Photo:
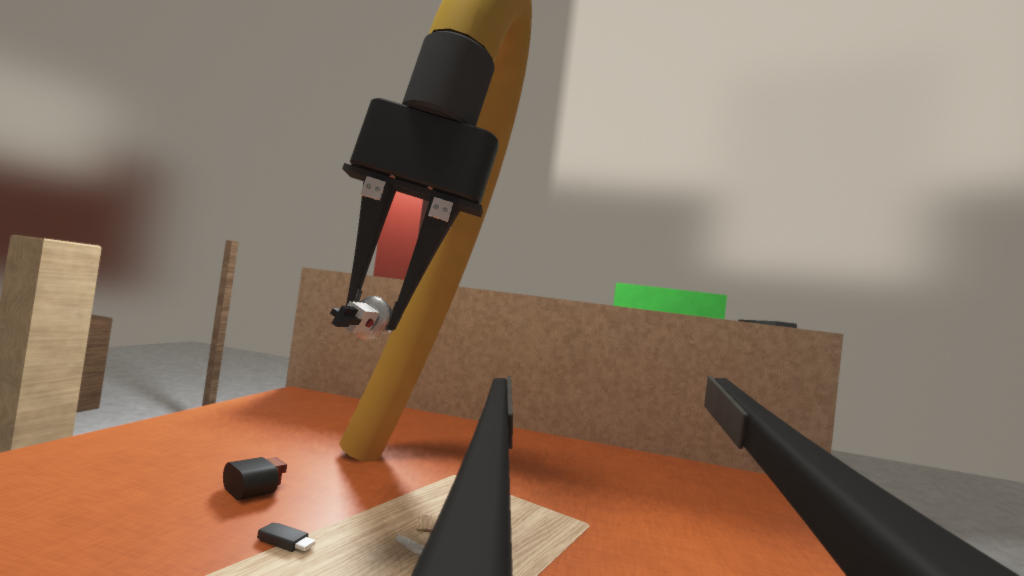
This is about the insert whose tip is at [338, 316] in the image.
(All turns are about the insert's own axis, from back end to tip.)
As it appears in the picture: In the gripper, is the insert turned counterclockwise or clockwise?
clockwise
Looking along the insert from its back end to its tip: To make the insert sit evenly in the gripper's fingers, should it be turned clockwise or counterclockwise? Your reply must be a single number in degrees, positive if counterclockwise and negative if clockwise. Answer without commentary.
-14
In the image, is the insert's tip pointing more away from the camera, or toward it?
toward
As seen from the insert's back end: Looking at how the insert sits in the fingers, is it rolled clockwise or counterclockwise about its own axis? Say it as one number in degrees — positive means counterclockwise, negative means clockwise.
+14
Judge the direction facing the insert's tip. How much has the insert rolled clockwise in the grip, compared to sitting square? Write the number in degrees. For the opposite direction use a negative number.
+14
